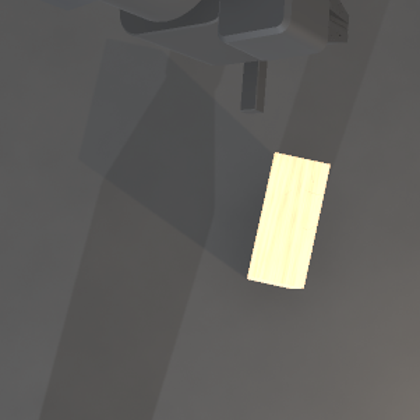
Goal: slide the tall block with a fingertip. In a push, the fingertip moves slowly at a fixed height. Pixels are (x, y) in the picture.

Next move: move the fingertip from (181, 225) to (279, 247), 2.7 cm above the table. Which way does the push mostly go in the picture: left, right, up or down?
right

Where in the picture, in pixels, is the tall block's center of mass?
(284, 228)

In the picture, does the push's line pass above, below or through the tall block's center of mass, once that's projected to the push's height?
Below it

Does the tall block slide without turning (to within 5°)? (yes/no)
no
